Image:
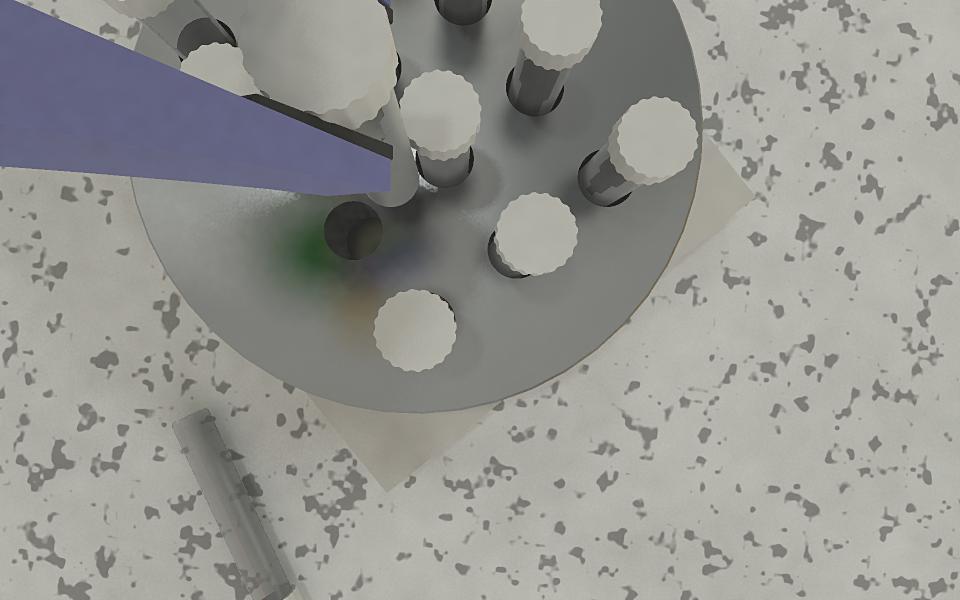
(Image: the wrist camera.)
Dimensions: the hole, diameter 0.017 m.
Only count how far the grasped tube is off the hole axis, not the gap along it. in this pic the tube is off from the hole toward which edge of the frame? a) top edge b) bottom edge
a

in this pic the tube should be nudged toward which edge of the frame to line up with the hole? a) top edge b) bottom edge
b

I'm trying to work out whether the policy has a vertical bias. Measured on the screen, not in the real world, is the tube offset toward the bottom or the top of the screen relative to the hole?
Top

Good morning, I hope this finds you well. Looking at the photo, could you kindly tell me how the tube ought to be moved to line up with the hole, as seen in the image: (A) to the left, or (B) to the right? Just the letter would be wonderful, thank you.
A

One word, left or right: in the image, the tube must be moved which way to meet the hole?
left
